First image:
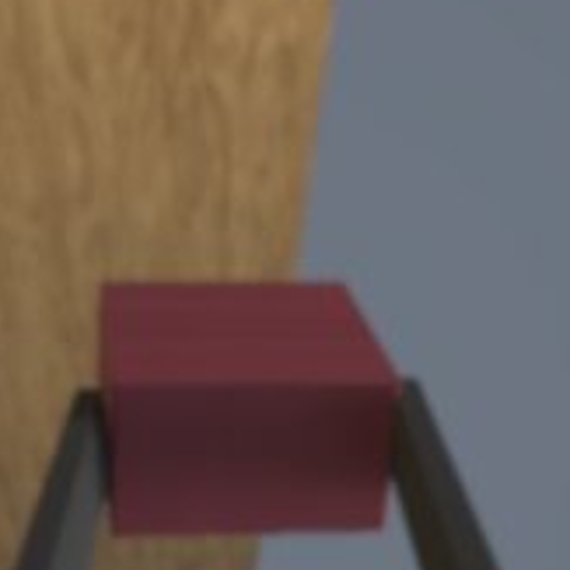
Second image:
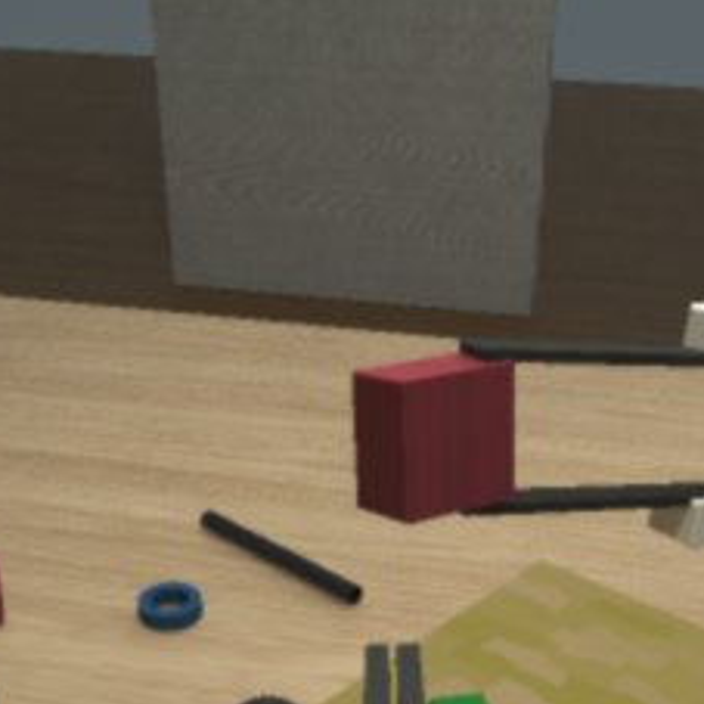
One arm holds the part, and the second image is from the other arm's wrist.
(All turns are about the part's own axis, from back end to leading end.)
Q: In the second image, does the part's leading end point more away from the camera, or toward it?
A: toward
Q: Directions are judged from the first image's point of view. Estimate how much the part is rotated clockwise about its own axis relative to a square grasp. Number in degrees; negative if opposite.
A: +5
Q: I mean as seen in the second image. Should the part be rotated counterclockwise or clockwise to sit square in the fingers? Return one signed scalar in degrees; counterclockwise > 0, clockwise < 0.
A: -5
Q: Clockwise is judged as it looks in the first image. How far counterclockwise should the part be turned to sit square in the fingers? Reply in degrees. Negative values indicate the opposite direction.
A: +5
